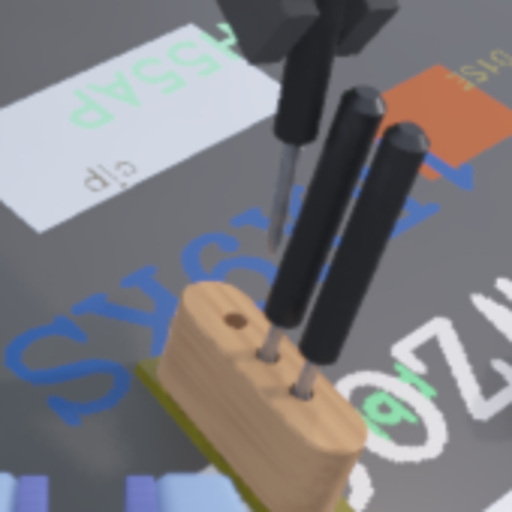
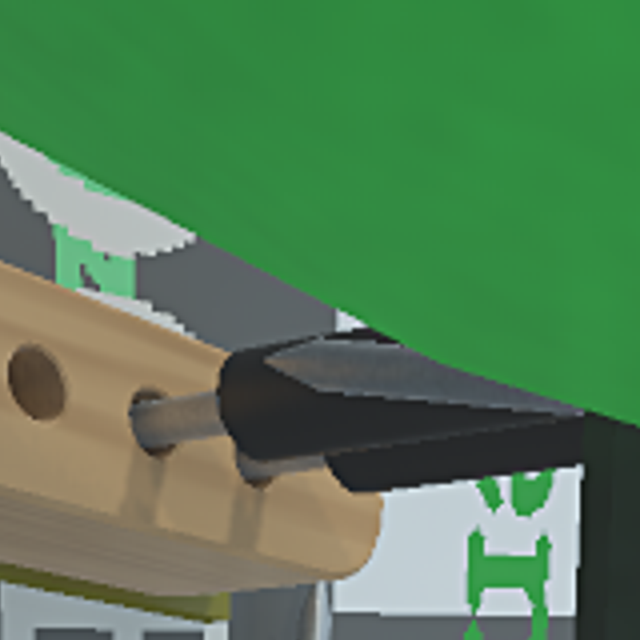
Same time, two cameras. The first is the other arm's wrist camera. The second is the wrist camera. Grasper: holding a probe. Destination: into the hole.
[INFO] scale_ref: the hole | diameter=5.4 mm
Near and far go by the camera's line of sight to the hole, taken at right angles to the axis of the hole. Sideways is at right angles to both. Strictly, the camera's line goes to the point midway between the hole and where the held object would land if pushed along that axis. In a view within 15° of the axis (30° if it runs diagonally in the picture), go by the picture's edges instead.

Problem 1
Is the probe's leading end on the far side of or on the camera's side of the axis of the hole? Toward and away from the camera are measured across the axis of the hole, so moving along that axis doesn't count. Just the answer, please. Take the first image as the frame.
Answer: Camera's side

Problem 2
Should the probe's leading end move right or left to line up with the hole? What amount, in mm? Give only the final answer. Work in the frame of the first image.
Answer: 3 mm left

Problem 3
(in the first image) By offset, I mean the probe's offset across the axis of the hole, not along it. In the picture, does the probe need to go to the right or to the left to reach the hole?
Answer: It needs to go to the left.

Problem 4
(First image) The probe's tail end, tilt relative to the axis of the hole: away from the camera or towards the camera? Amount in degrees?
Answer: 8.8° towards
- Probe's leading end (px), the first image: [271, 256]
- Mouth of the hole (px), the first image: [235, 319]
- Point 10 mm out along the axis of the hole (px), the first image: [247, 284]
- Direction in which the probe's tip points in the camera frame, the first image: [-0.05, 0.62, 0.78]
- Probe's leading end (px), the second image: [267, 360]
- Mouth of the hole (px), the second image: [39, 384]
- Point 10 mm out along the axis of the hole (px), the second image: [132, 367]
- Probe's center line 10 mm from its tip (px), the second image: [372, 369]
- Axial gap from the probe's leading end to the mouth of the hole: 20 mm
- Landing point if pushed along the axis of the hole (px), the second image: [75, 395]
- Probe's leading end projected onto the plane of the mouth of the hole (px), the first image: [244, 329]
